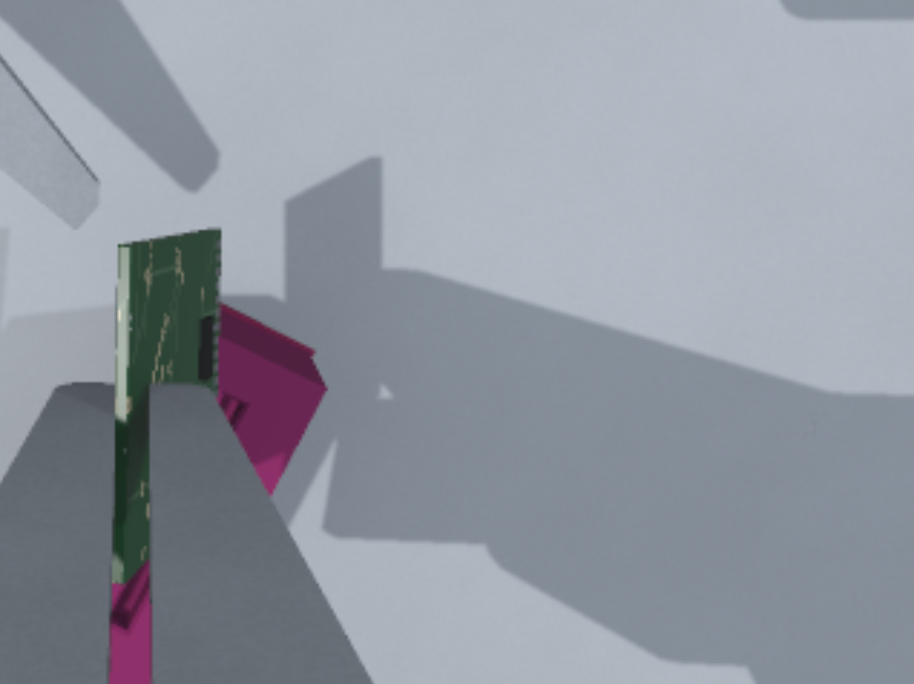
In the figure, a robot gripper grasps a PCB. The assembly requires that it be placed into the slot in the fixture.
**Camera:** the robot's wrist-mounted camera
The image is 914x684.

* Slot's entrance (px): (175, 515)
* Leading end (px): (213, 357)
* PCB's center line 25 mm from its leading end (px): (179, 379)
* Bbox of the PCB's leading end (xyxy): [205, 228, 221, 486]
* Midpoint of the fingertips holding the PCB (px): (132, 395)
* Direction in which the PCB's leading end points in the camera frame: [0.25, -0.04, 0.97]
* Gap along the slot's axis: 3.5 mm
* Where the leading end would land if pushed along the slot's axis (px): (212, 352)

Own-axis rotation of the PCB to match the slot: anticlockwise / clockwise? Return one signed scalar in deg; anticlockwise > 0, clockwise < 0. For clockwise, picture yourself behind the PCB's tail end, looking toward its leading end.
-26

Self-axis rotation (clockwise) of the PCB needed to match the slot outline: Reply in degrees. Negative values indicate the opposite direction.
26

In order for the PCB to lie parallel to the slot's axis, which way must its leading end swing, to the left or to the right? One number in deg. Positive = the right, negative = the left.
-12

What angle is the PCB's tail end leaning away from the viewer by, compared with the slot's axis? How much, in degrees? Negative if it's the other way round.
-8

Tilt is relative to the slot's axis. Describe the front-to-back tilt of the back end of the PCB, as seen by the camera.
Leaning toward the camera

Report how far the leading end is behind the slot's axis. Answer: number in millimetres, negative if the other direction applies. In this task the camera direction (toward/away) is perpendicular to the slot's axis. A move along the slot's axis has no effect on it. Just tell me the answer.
-24.4

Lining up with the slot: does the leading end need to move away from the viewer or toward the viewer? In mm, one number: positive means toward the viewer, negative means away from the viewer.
-24.4

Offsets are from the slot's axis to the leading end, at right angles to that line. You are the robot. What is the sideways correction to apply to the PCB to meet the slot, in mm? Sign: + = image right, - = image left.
-9.0 mm
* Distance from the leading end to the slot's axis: 26.0 mm
